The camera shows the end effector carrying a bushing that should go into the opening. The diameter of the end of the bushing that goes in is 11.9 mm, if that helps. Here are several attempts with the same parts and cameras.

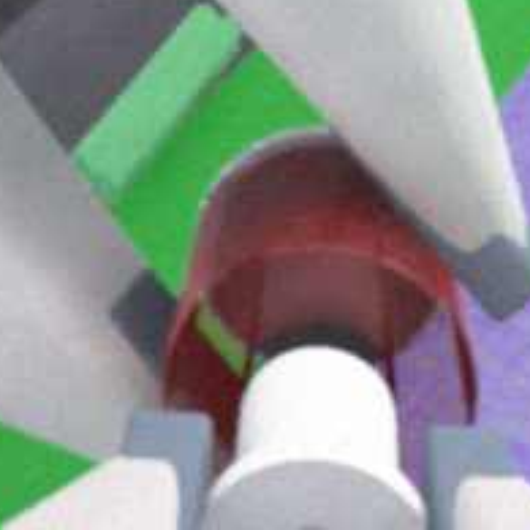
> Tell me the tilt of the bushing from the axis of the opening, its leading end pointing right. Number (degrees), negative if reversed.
0.0
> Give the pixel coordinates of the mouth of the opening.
(318, 393)
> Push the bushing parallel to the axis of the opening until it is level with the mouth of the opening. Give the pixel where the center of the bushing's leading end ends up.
(318, 393)

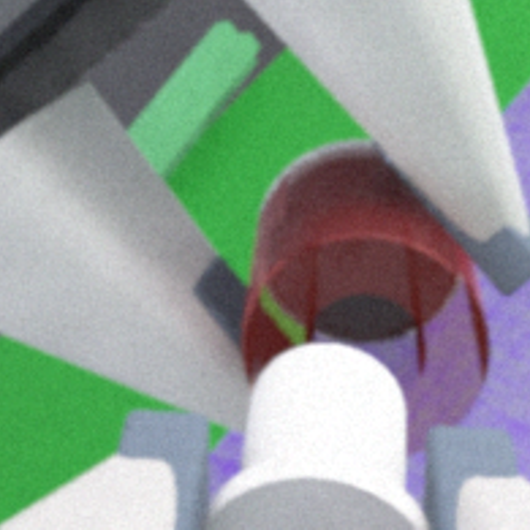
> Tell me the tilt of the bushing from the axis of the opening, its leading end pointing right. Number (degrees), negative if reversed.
2.3
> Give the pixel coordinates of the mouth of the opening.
(365, 351)
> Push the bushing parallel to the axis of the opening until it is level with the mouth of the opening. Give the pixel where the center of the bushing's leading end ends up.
(330, 231)

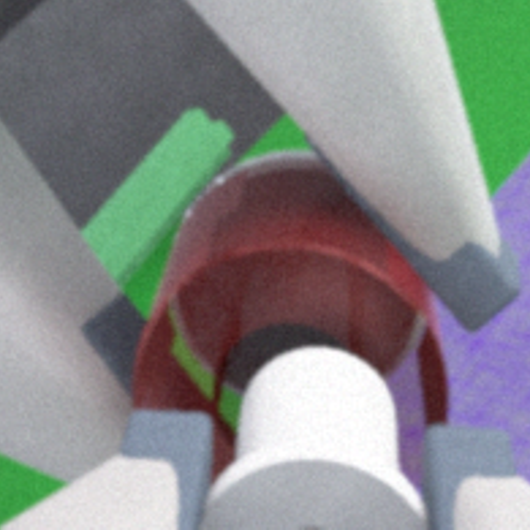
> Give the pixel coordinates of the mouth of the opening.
(289, 398)
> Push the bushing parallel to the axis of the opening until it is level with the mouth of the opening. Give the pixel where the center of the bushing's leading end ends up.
(318, 401)

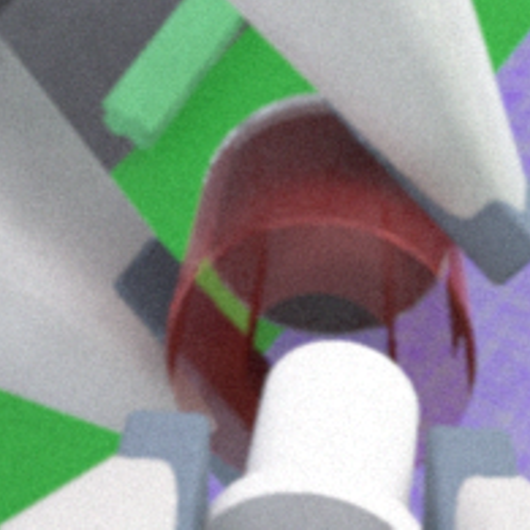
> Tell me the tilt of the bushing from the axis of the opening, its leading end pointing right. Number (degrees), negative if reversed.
5.1
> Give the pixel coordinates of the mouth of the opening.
(319, 362)
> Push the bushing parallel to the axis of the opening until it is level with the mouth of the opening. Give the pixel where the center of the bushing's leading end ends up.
(341, 362)

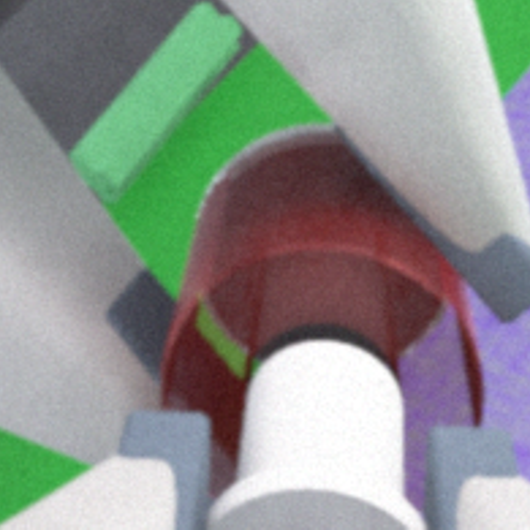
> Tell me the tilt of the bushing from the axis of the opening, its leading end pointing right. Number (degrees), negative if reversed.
1.4
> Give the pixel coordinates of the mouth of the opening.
(321, 397)
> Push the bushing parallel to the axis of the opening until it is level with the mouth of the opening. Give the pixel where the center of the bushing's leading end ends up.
(324, 397)

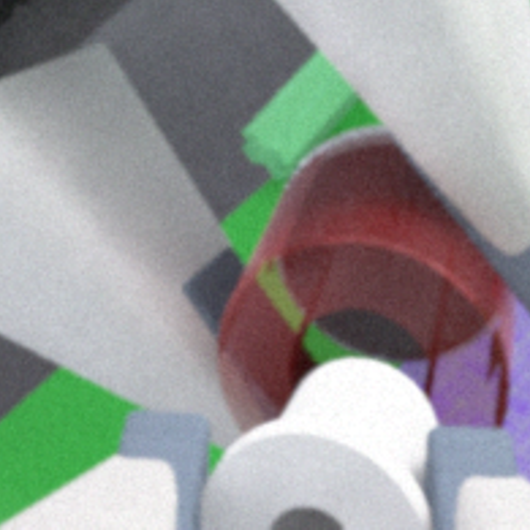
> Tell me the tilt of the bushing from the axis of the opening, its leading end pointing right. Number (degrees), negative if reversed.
4.9
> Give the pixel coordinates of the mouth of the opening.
(359, 376)
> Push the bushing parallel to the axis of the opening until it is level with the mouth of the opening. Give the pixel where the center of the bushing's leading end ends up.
(381, 358)

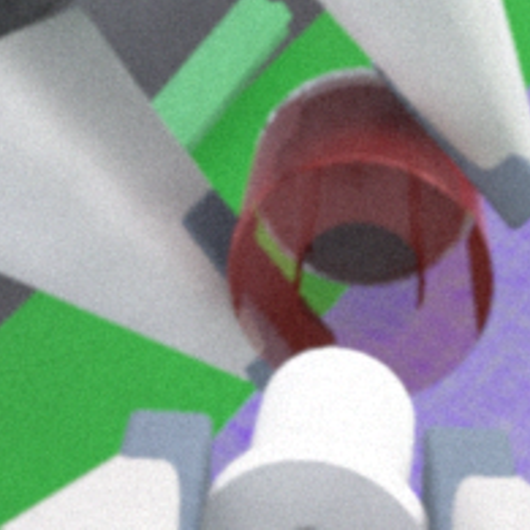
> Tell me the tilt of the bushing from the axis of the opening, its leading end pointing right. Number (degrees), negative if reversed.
3.4
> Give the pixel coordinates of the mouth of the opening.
(359, 283)
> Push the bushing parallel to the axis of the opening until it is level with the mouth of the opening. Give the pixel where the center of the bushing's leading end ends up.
(347, 271)

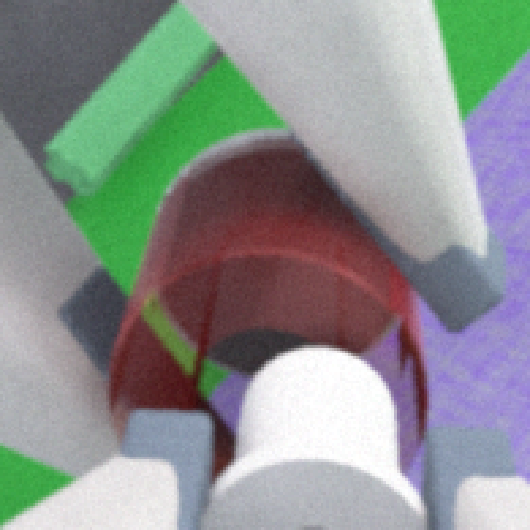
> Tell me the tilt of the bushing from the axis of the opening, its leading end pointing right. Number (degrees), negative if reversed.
0.0
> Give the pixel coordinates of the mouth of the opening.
(267, 401)
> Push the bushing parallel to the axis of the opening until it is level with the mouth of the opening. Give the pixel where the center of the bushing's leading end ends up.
(318, 408)
